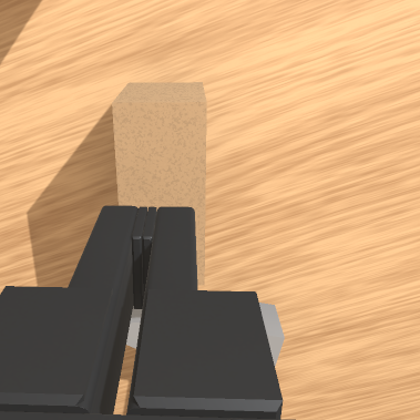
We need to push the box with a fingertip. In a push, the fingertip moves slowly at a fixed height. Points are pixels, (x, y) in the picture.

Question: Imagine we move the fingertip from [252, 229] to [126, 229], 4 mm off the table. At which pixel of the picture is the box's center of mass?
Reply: [164, 179]

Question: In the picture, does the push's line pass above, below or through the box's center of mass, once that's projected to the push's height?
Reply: Below it

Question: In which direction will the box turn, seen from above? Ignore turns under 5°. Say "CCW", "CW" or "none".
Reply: CW
